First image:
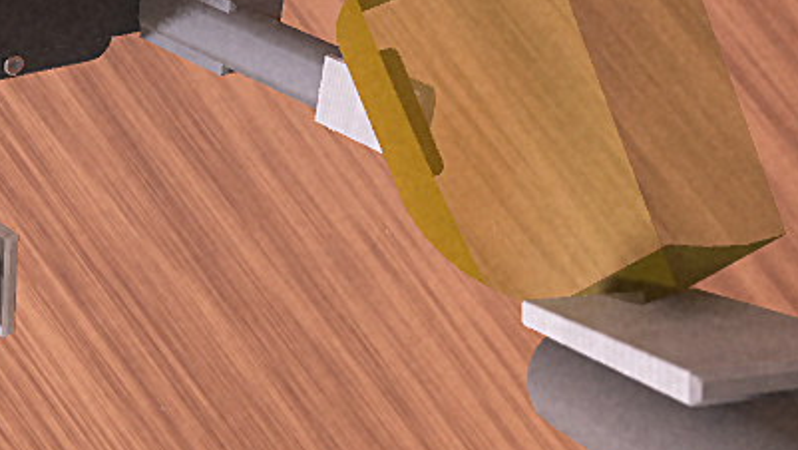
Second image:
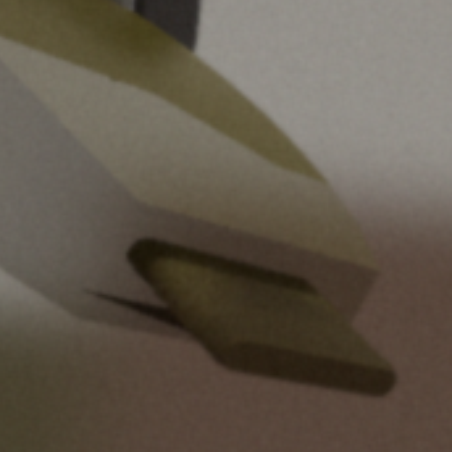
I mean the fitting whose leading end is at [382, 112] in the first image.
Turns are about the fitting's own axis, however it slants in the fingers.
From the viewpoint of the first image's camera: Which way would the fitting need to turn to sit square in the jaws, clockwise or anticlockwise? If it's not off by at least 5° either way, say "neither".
Clockwise

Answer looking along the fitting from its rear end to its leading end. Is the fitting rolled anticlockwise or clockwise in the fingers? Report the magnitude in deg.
Anticlockwise, 22°

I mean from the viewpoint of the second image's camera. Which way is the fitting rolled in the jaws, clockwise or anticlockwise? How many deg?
Clockwise, 22°

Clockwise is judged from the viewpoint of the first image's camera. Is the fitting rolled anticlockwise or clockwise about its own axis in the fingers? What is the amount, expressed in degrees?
Anticlockwise, 22°
